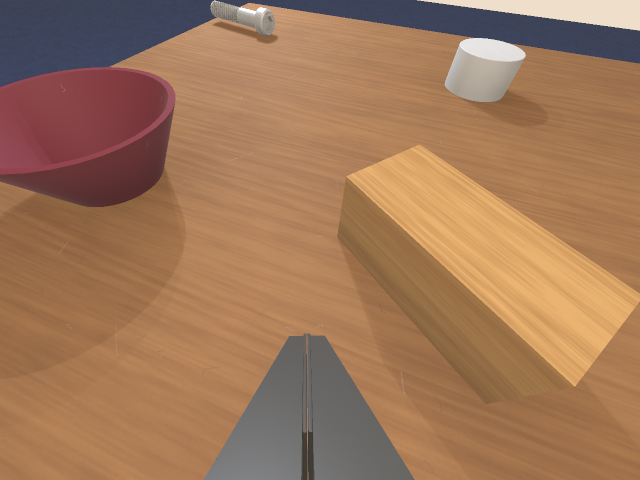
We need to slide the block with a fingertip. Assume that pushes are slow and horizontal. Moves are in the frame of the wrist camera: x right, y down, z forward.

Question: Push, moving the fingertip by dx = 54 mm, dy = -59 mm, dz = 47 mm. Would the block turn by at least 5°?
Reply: Yes

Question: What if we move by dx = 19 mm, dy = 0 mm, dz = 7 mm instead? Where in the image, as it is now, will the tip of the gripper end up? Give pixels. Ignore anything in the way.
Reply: (360, 345)
